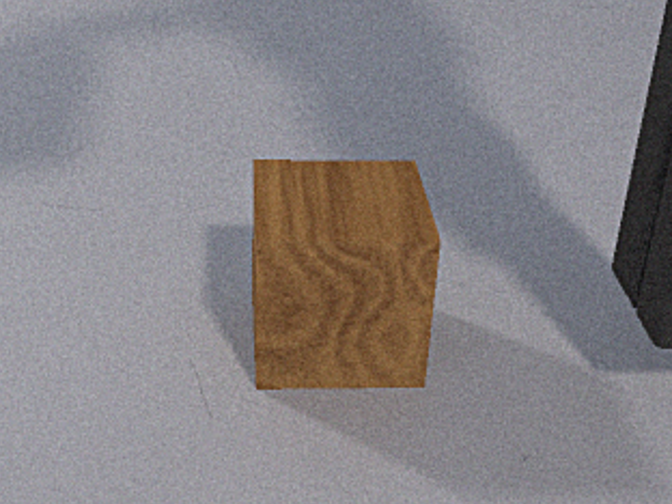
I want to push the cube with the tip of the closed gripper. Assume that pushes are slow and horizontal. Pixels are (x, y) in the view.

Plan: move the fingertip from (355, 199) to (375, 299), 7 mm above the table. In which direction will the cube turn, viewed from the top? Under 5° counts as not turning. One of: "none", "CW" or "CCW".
CW
